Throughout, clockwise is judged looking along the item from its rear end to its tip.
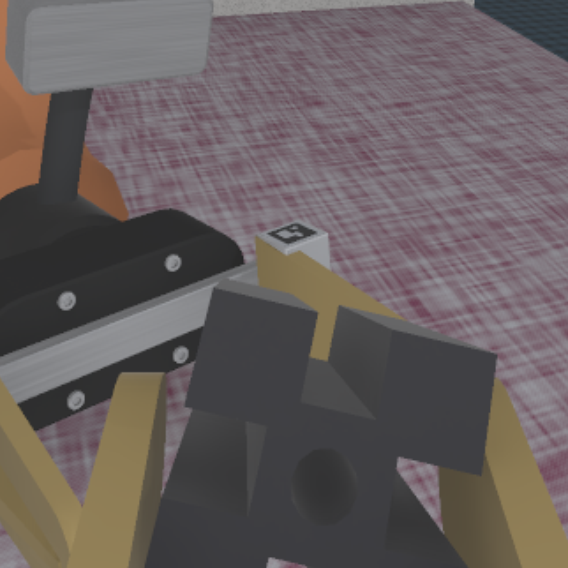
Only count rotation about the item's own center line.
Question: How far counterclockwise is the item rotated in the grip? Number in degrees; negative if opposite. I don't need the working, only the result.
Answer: -11
